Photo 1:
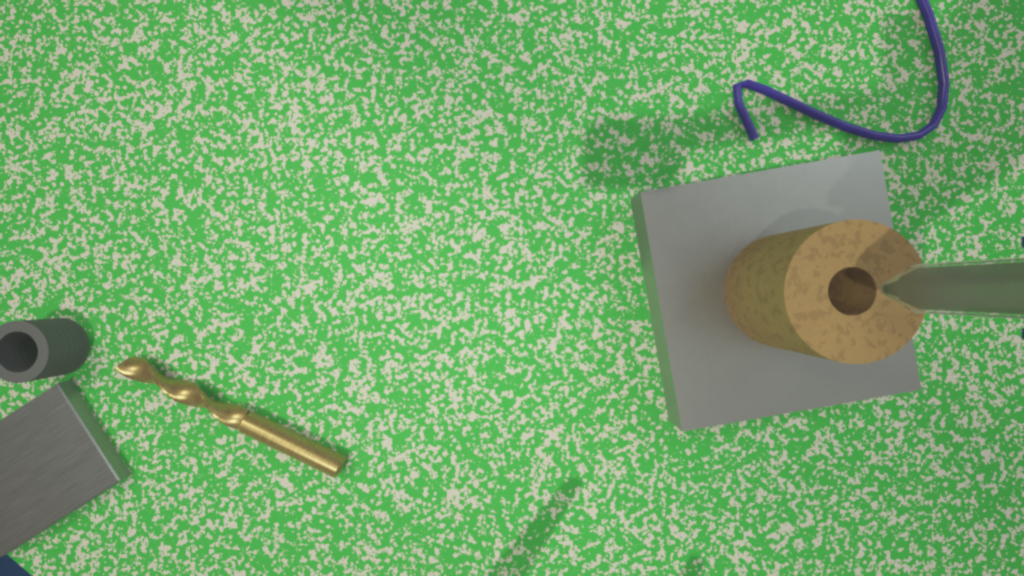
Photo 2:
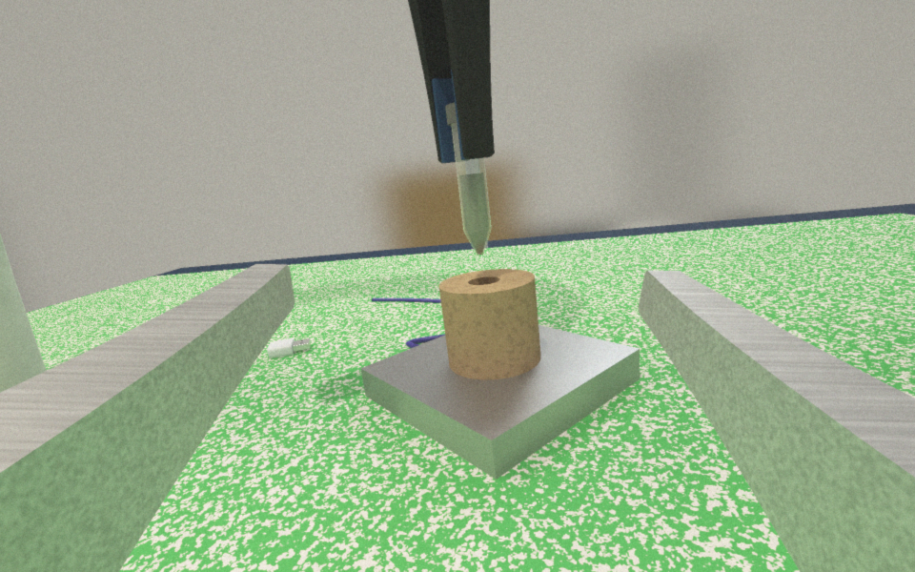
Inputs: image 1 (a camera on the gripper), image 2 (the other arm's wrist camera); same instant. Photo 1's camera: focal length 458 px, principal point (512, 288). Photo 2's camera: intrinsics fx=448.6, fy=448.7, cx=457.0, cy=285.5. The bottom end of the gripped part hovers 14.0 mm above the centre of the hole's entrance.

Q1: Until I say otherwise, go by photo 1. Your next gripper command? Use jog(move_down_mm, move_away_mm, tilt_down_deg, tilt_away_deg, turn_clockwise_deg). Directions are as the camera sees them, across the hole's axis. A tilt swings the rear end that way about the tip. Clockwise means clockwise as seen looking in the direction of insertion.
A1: jog(0.9, 0.0, 0, 0, 0)

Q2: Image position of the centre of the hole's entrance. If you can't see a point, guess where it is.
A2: (852, 291)

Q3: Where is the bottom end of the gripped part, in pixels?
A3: (885, 288)

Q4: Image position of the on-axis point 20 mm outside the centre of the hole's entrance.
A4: (901, 291)

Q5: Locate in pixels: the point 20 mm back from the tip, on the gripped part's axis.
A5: (945, 288)

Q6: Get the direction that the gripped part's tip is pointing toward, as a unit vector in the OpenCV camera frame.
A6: [0.00, 0.00, 1.00]

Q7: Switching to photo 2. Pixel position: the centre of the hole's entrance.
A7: (483, 280)

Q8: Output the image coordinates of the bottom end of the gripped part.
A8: (480, 254)

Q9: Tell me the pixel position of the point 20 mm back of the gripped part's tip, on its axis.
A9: (475, 215)

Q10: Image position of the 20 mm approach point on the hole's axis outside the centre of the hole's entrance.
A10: (479, 242)

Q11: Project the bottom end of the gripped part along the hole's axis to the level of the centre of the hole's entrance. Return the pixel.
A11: (483, 280)

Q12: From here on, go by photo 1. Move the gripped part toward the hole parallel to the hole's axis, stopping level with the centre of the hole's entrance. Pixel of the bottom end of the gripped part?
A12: (852, 288)

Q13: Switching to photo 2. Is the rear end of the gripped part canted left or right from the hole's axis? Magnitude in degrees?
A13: 0.1° left
